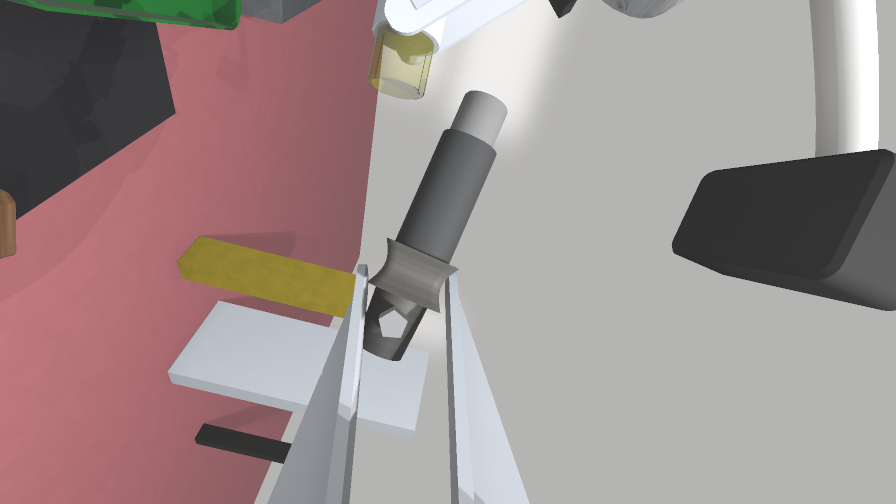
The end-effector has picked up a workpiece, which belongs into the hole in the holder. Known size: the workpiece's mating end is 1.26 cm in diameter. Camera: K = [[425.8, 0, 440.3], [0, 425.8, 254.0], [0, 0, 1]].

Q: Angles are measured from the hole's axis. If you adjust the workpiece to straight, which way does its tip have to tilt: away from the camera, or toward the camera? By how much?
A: Toward the camera, 3 degrees

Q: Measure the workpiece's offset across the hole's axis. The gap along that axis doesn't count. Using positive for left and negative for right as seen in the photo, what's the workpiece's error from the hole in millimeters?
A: -25.9 mm

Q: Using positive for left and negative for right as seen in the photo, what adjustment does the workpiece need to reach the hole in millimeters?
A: +25.9 mm

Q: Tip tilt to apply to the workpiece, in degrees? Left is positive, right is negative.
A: +12°

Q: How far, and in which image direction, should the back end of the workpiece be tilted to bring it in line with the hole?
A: 12° to the right

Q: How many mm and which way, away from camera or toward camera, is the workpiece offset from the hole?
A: 13.0 mm toward the camera.

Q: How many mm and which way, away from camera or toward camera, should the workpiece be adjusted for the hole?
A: 13.0 mm away from the camera.

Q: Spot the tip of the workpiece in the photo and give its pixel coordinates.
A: (486, 103)

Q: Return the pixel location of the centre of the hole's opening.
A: (395, 88)

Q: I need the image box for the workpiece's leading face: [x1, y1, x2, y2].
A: [466, 90, 507, 115]

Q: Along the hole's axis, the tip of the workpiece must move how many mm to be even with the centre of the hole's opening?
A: 2.2 mm

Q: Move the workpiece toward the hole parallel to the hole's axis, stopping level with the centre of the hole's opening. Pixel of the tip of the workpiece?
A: (488, 95)
